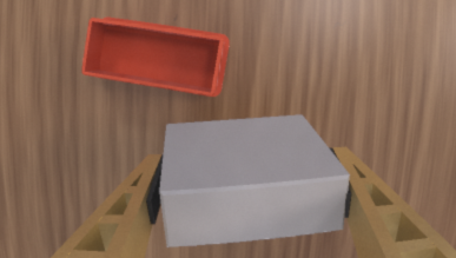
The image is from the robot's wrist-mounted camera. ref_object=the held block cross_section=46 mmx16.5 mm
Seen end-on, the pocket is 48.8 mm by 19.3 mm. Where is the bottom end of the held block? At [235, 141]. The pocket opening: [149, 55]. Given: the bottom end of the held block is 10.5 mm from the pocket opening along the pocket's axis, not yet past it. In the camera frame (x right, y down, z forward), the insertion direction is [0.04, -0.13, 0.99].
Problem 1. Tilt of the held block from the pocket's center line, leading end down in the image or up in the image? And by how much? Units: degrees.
Up, 11°
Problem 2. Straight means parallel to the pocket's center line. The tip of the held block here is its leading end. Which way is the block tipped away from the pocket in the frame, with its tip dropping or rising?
rising
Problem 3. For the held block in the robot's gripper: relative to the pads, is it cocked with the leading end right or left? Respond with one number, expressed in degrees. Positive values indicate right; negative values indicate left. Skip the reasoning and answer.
-7
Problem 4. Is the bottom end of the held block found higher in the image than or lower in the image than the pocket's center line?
Lower
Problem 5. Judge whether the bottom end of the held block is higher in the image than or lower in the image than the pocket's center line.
Lower
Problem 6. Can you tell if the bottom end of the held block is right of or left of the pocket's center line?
Right
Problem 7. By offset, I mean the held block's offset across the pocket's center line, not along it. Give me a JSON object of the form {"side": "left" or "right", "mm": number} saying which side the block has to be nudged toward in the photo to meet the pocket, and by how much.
{"side": "left", "mm": 31}
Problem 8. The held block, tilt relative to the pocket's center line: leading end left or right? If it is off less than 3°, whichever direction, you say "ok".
Left
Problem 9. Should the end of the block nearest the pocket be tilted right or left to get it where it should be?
right
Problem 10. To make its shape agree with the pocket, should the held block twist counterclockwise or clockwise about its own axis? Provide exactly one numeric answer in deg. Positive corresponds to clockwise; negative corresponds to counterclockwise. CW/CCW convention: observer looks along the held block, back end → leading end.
13
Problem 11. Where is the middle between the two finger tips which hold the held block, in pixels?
[247, 162]
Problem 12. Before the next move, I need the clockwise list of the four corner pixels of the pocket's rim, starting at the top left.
[91, 21], [219, 40], [210, 92], [84, 71]
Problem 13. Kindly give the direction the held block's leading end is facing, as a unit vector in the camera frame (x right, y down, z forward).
[-0.07, -0.33, 0.94]
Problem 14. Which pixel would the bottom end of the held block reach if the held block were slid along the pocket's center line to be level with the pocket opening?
[235, 135]
